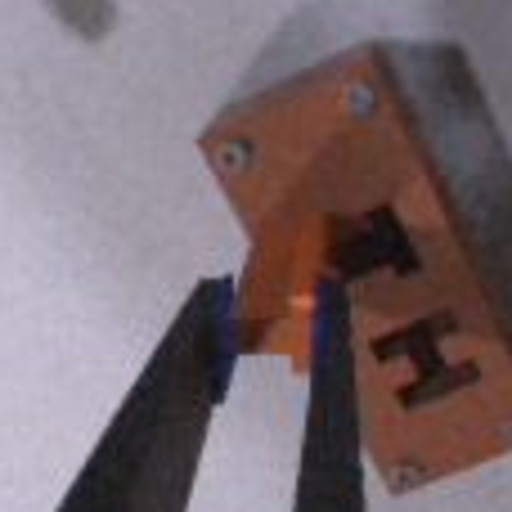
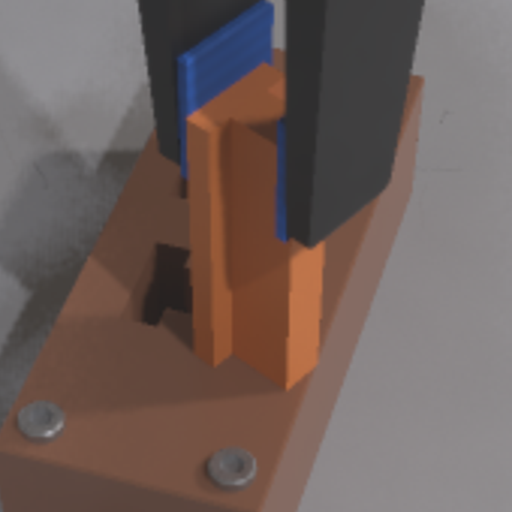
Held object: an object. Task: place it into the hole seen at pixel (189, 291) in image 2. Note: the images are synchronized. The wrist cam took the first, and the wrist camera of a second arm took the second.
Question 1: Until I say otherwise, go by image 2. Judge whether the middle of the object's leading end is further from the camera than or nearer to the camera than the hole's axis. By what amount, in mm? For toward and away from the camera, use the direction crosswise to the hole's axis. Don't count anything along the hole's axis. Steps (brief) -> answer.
Image 2: leading end at (264, 352), hole at (189, 291)
Image 1: leading end at (291, 244), hole at (370, 251)
Let g be the gap along the axis, d the offset away from image 2's camera, and s the offset to the right in image 2
s ≈ 10.6 mm
In image 2 it looks -8.9 mm out along the axis: 0.69 g + 0.72 d - 0.02 s = -8.9
In image 1 it looks -16.1 mm across the axis (right is positive): 0.71 d - 0.71 s = -16.1
Solving: g = 0.0 mm, d = -12.1 mm
Answer: Nearer, 12.1 mm
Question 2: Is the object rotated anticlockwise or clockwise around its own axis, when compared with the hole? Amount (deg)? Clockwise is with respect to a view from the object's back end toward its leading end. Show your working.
Across its leading end, its midline runs from (228, 327) to (302, 377)
Matched to the hole, that would run from (217, 341) to (312, 363)
So it's rolled about 25° clockwise
Answer: Clockwise, 25 degrees
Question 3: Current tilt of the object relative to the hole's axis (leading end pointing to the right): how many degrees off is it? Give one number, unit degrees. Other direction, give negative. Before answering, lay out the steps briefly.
Leading end at (264, 352)
30 mm back along its center line: (267, 194)
If it were straight, that would be at (267, 194)
The difference has a component of 0.0 px to the right
At about 7.91 px/mm, that's 0.0 / 7.91 = 0.0 mm
Its back end leans asin(0.0 / 30) = 0° that way
Answer: 0
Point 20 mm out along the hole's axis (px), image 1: (369, 289)
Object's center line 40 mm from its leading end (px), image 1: (271, 329)
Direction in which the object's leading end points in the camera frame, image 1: [0.00, -0.38, 0.93]
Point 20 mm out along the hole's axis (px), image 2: (186, 188)
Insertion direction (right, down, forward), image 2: [0.02, 0.59, 0.81]
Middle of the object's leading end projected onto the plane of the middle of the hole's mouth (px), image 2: (264, 352)
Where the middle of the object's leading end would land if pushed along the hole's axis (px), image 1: (291, 244)
